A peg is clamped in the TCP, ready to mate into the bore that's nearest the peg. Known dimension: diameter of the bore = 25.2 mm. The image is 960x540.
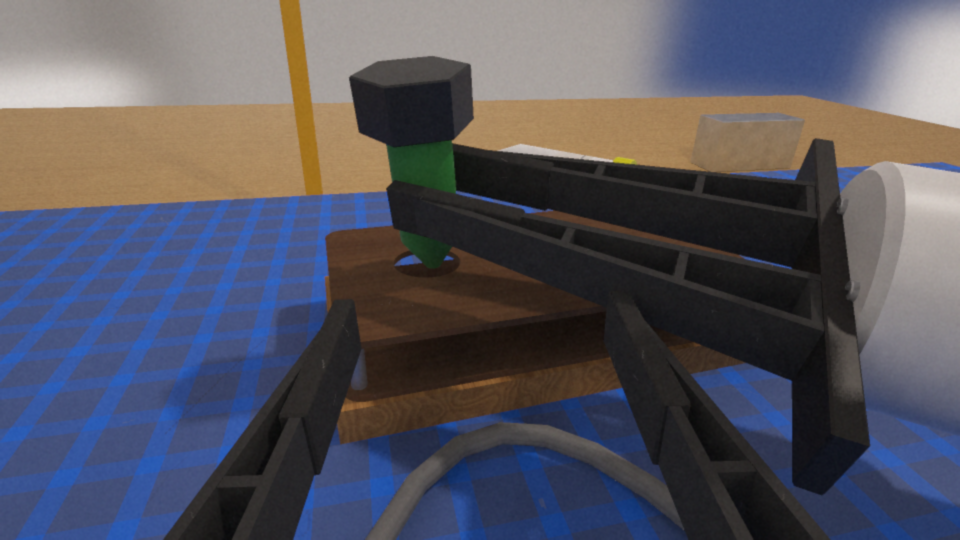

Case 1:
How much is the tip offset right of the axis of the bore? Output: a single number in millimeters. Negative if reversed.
2.3
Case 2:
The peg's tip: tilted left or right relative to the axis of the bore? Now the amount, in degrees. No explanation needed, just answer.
5 deg right
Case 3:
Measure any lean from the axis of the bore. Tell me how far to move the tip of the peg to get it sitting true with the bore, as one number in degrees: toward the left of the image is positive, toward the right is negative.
5°
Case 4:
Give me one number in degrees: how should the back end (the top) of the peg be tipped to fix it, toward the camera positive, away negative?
-7°
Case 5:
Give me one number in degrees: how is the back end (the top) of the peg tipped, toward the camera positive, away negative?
+7°
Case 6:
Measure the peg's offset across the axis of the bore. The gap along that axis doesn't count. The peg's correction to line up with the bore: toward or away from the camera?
Away
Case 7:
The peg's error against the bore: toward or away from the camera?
Toward
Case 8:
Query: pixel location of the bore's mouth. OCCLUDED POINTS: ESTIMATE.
(427,261)
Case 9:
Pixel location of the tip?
(433,264)
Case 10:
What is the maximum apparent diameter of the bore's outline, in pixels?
67
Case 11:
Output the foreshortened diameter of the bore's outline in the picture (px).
30
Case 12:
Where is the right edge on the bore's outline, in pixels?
(460,261)
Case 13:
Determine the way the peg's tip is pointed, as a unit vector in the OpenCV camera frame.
[0.05, 0.82, 0.57]
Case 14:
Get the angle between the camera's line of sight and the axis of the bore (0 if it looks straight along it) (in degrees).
64
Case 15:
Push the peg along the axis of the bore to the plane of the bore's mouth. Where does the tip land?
(433,271)
